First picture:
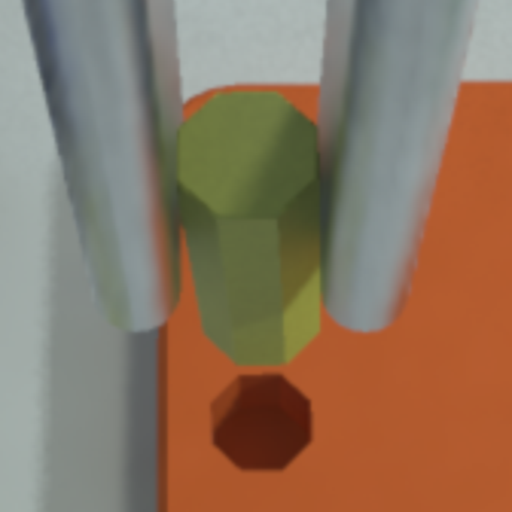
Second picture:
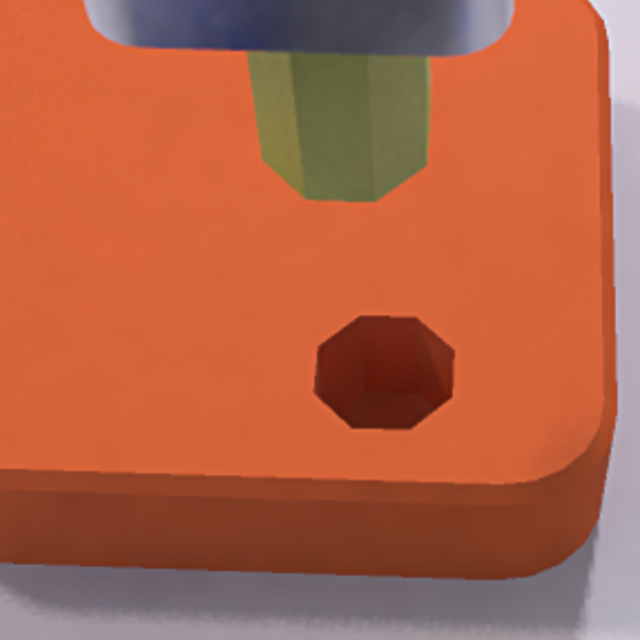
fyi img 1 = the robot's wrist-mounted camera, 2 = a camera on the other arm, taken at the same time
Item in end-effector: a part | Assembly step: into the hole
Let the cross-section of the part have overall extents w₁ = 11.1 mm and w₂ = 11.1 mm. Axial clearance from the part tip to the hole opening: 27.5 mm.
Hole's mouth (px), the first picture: [261, 421]
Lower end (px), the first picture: [261, 312]
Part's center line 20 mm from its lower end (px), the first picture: [253, 220]
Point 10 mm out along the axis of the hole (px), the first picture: [261, 391]
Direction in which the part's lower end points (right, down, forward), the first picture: [0.04, 0.39, 0.92]
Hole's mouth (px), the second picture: [384, 371]
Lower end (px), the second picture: [347, 139]
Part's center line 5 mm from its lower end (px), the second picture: [343, 88]
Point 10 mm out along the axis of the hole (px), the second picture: [380, 296]
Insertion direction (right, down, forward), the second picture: [0.03, 0.51, 0.86]
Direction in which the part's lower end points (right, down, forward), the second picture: [0.03, 0.47, 0.88]
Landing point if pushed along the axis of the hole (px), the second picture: [362, 372]
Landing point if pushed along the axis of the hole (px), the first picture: [259, 406]
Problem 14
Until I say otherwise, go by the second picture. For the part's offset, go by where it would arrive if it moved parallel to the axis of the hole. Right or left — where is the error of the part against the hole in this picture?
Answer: Left
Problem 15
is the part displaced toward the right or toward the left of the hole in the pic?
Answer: toward the left
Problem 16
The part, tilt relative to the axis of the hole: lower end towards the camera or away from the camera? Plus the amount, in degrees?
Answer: 2 degrees away
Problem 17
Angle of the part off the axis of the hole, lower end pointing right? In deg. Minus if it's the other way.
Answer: 0
